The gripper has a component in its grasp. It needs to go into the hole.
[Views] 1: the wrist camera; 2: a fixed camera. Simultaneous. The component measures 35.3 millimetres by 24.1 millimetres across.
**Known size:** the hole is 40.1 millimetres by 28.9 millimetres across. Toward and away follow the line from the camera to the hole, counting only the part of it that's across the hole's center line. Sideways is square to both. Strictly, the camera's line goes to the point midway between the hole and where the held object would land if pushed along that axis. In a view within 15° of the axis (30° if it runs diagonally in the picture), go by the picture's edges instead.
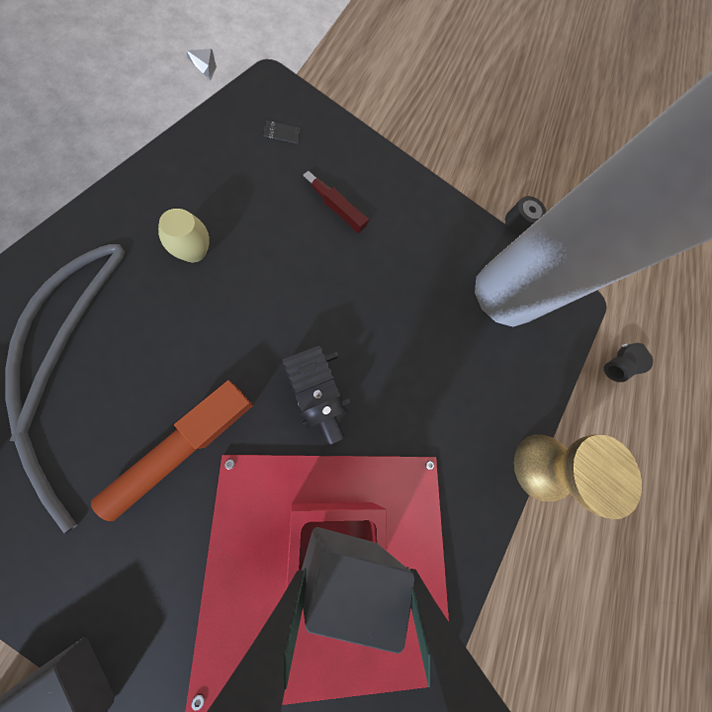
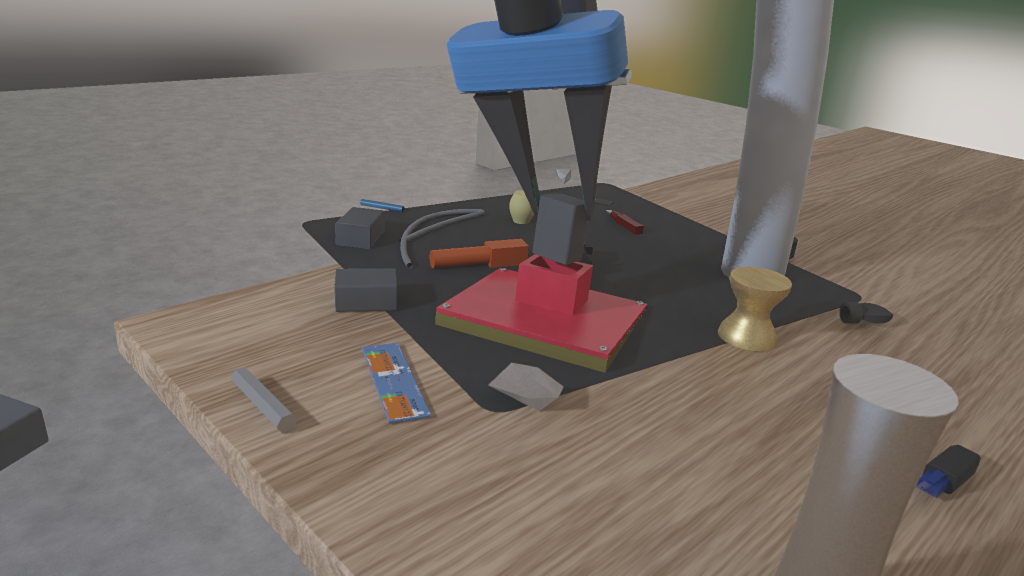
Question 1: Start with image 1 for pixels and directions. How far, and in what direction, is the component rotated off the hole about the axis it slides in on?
15 degrees clockwise

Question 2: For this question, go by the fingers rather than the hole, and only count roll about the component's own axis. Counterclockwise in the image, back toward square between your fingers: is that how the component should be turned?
Yes

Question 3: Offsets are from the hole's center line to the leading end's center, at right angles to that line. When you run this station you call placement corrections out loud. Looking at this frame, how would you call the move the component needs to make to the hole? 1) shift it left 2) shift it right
2

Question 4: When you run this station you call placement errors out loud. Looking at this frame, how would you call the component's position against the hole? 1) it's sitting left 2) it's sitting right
1

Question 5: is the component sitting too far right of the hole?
no

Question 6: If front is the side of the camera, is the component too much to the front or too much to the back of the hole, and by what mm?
Too much to the back, 2 mm.
